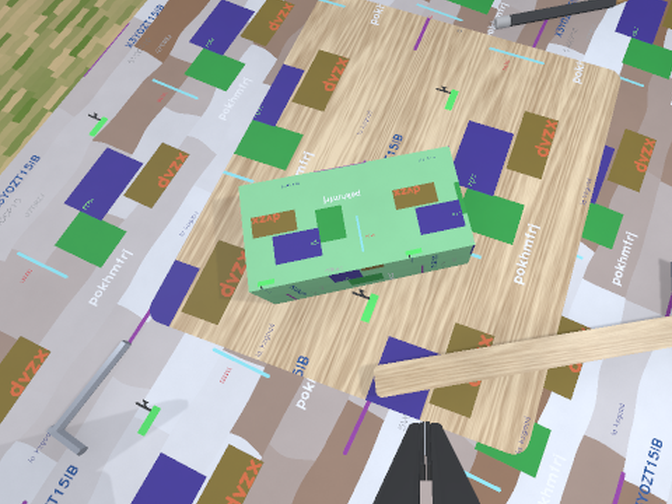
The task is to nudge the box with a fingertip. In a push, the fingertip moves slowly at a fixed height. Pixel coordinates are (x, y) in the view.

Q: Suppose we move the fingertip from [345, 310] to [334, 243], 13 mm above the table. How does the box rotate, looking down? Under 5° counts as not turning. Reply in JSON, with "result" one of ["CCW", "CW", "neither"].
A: {"result": "CW"}
